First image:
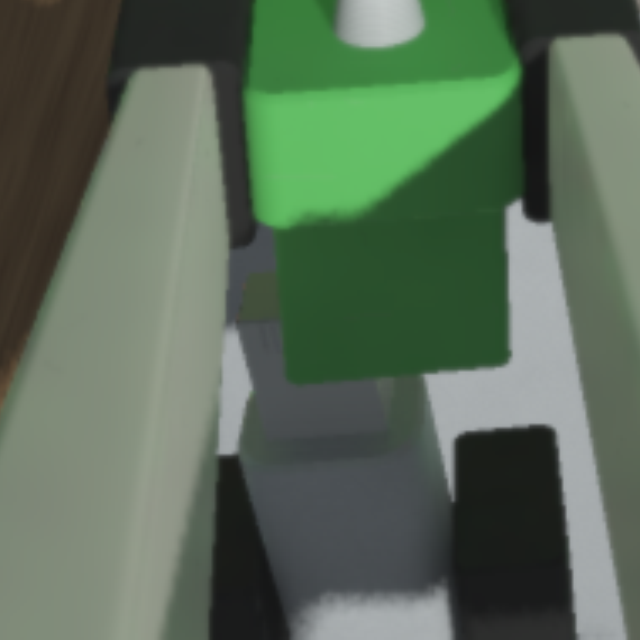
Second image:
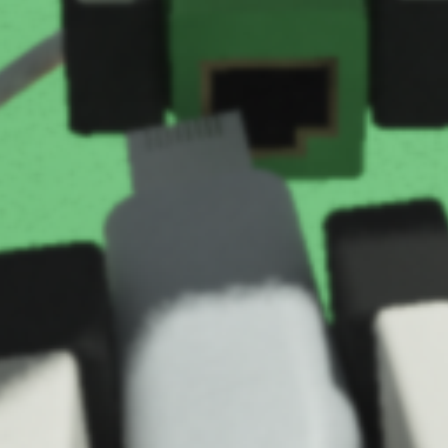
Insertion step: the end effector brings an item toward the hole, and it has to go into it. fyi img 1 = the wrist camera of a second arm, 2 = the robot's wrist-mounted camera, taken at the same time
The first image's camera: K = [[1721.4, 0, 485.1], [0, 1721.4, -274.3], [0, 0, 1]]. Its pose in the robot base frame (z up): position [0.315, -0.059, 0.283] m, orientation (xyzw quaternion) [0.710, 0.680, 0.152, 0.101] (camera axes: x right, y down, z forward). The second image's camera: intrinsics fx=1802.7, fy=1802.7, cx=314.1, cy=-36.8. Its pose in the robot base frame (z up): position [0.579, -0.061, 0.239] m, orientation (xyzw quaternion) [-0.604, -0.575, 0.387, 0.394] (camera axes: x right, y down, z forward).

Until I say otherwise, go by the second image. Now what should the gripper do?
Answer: Swing the item's tail end 7° left and 6° to the near side, pivoting on its tip. Roll it 8° clockwise, as seen from its tail end. Move the item 8 mm right and 5 mm to the near side. Then guide it straight in.
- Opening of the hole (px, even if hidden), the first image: (395, 307)
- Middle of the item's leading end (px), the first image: (302, 291)
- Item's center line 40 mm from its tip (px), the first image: (376, 589)
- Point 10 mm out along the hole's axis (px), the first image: (400, 399)
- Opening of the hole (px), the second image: (269, 98)
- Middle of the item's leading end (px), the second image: (186, 148)
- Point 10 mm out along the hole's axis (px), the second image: (271, 142)
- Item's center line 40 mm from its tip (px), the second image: (235, 412)
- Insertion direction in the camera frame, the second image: [-0.04, -0.35, 0.94]
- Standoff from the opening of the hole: 1 mm
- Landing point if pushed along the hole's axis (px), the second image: (186, 143)
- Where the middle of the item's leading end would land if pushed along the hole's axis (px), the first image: (301, 281)
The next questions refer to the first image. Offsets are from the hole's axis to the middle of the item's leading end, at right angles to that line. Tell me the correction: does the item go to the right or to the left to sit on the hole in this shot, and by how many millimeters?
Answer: To the right, 8 millimeters
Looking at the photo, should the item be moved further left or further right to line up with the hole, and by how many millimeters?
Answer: Further right, 8 mm
